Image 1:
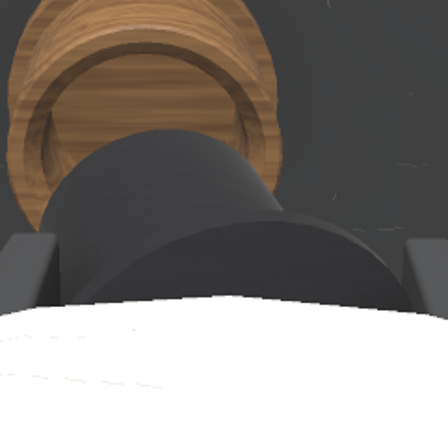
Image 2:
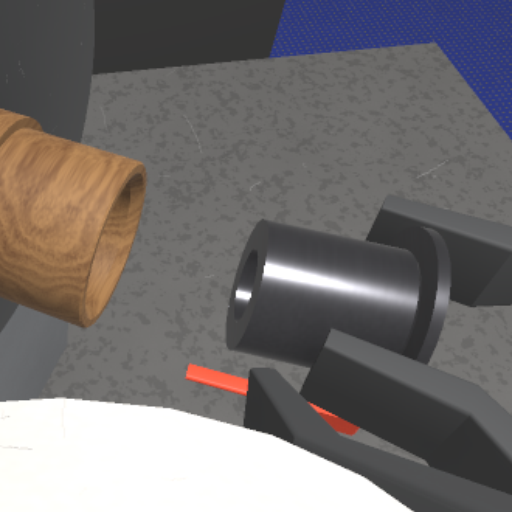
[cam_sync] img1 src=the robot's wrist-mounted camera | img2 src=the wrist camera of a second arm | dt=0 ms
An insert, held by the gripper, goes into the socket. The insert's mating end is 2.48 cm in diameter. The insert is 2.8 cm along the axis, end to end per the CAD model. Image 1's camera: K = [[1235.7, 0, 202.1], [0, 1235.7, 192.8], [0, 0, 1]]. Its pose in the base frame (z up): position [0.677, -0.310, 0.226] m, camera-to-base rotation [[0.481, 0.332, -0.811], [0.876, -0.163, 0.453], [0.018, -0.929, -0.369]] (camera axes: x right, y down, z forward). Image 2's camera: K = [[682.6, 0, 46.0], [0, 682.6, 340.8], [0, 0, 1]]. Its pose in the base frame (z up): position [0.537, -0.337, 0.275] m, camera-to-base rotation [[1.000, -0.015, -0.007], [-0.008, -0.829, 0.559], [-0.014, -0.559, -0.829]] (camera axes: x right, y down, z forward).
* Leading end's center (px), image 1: [156, 239]
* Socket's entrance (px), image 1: [145, 160]
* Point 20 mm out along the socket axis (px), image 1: [147, 224]
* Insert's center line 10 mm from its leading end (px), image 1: [181, 288]
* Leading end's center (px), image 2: [245, 285]
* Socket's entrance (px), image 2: [115, 247]
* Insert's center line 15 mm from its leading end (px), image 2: [326, 302]
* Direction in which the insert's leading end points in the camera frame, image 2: [-0.97, -0.22, 0.06]
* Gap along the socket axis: 25.5 mm
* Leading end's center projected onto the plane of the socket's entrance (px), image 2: [117, 242]
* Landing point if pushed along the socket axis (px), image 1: [152, 155]
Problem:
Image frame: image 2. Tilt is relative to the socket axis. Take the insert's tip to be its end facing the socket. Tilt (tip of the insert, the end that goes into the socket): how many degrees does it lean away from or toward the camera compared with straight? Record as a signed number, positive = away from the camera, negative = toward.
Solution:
-12°
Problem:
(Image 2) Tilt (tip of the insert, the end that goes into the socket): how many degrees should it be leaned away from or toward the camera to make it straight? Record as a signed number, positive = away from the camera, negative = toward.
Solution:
12°
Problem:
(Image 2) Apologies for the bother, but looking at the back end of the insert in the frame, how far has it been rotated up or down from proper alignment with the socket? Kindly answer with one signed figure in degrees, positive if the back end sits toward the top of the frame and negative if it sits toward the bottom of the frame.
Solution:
+6°
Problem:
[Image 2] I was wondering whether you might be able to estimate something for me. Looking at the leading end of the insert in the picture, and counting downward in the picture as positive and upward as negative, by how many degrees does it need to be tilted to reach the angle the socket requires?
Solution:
-6°
